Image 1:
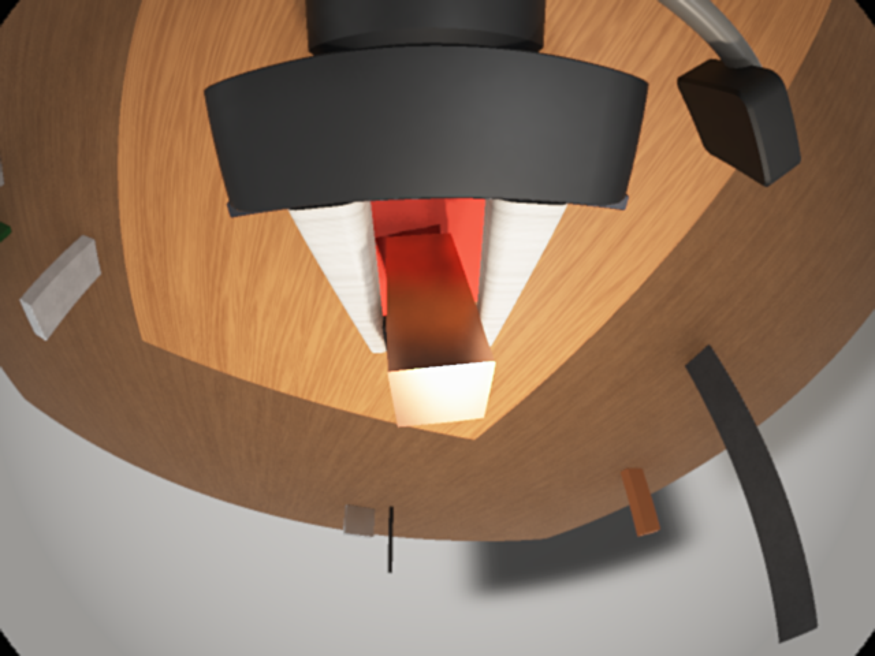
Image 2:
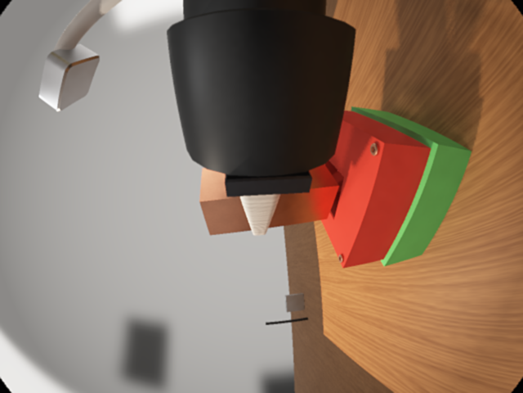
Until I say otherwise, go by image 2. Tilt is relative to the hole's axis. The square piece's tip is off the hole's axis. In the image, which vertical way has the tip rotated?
Up
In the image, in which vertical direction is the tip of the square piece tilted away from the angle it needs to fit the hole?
Up
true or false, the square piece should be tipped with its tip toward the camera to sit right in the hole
true
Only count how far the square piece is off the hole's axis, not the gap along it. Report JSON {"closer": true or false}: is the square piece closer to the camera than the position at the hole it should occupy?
{"closer": true}
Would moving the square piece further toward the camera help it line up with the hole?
No
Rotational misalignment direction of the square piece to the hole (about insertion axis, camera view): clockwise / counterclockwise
clockwise
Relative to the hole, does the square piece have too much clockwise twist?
Yes.
